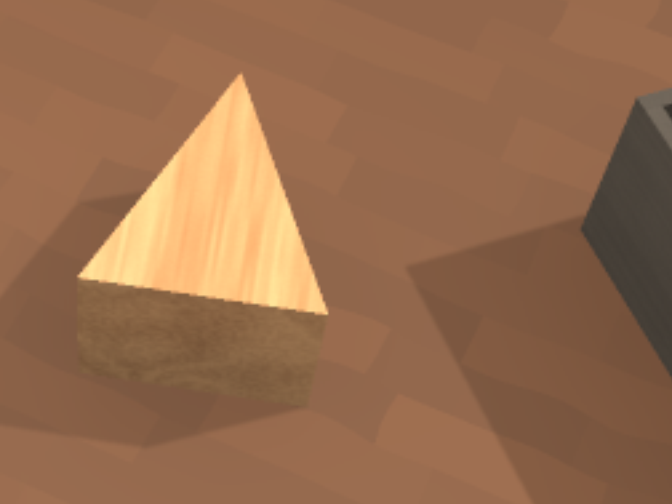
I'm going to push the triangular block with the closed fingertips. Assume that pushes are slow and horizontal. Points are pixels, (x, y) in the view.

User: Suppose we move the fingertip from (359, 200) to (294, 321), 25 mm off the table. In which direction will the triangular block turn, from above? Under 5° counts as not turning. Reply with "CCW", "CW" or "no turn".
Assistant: CW

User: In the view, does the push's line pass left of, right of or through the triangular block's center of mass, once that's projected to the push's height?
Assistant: Right of it

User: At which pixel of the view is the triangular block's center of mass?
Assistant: (210, 268)

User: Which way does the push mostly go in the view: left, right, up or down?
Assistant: down
